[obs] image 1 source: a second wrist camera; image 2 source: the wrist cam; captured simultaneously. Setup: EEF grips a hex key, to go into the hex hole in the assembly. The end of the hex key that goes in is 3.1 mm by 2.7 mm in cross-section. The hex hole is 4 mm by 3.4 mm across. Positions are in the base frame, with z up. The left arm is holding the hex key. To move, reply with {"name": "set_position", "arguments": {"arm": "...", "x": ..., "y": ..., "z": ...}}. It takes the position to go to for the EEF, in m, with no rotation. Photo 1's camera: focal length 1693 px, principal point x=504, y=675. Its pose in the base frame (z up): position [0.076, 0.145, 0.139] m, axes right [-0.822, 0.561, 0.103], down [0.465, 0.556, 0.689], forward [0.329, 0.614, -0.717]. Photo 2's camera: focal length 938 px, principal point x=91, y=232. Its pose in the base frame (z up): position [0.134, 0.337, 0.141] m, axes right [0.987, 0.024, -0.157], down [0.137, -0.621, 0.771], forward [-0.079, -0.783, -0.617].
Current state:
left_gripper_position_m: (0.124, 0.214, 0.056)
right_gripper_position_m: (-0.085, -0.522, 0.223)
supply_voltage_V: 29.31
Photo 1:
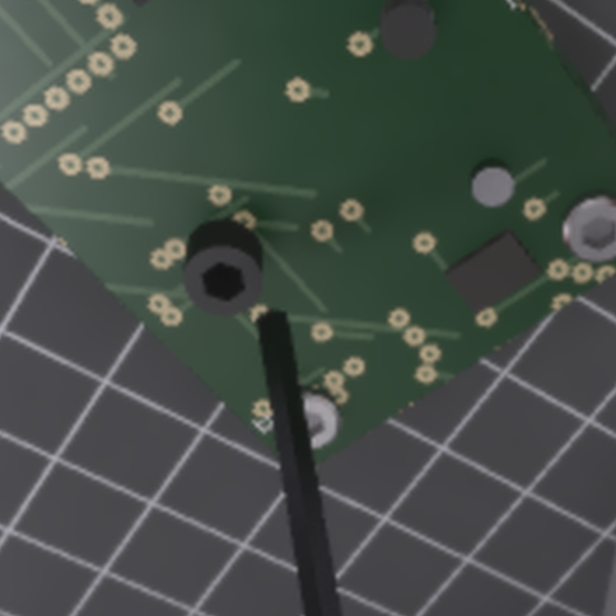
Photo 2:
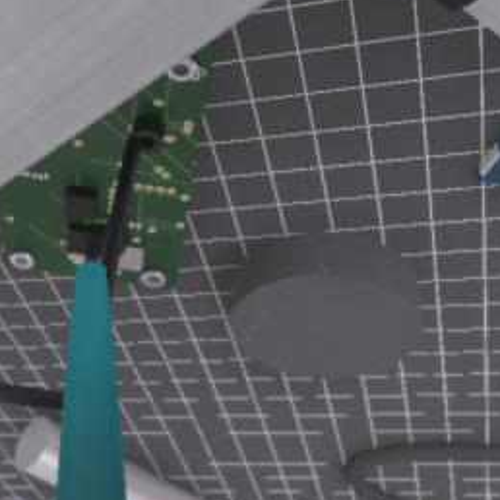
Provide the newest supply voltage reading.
29.31 V
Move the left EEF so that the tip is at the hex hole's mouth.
{"name": "set_position", "arguments": {"arm": "left", "x": 0.126, "y": 0.210, "z": 0.052}}
